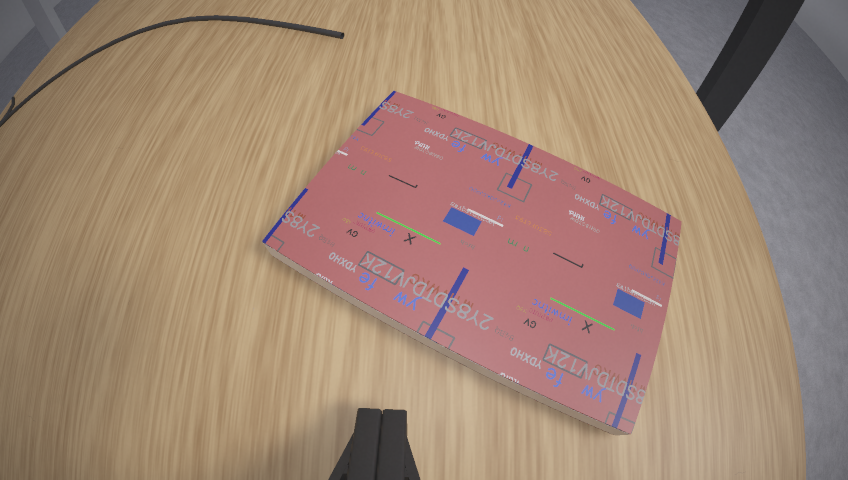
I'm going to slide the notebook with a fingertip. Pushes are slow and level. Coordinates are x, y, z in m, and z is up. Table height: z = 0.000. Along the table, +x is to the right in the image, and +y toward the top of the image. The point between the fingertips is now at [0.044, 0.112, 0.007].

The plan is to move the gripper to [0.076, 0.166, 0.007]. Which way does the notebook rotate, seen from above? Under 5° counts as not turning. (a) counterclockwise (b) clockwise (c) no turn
c

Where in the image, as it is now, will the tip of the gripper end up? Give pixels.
[477, 264]

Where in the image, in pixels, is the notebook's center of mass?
[494, 237]

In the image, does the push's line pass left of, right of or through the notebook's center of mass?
Through it
